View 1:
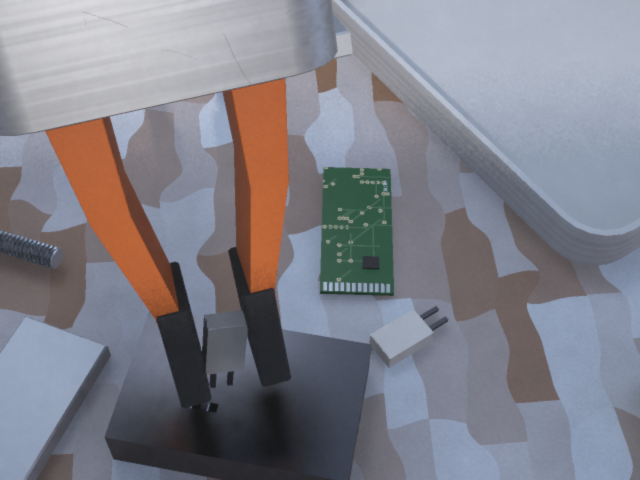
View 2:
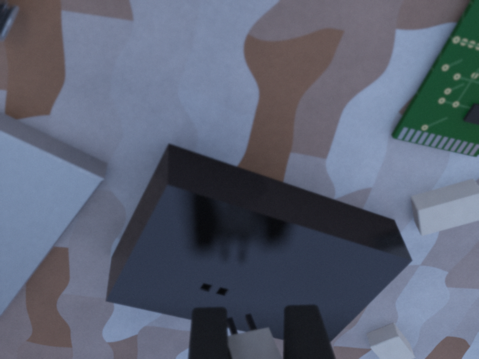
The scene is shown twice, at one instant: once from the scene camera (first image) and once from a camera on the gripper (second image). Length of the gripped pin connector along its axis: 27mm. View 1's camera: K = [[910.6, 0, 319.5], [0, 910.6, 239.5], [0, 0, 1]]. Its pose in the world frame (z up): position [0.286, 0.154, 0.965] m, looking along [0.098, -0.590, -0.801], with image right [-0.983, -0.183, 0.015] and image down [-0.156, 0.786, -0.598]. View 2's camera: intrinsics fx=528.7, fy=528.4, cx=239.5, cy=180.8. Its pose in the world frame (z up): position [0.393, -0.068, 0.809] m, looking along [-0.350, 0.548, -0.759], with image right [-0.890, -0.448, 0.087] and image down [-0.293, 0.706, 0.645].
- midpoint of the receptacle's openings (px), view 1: (204, 406)
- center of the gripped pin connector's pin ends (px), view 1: (221, 384)
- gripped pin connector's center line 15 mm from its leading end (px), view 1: (223, 348)
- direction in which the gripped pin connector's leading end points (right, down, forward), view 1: [-0.12, 0.78, 0.62]
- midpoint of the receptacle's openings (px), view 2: (214, 289)
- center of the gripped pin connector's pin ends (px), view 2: (238, 318)
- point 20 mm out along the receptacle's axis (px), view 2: (218, 353)
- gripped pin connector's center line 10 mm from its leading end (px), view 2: (248, 344)
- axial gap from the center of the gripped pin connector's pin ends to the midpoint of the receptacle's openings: 10 mm
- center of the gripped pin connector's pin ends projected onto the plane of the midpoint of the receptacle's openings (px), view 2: (235, 287)
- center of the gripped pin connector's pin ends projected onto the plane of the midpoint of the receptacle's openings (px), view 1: (223, 400)

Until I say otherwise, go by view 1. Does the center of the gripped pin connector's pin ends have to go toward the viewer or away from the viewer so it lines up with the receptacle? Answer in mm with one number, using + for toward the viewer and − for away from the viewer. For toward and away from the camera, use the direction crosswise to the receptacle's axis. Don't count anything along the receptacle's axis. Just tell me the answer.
1

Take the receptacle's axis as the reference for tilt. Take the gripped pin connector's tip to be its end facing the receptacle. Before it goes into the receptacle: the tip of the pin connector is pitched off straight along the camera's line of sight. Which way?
Toward the lens

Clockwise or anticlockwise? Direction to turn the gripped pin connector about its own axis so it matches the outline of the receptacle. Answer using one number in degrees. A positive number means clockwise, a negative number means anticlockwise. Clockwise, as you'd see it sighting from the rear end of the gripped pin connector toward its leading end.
26

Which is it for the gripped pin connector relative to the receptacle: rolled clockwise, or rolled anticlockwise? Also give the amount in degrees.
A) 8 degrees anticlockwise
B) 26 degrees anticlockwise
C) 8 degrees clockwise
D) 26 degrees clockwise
B
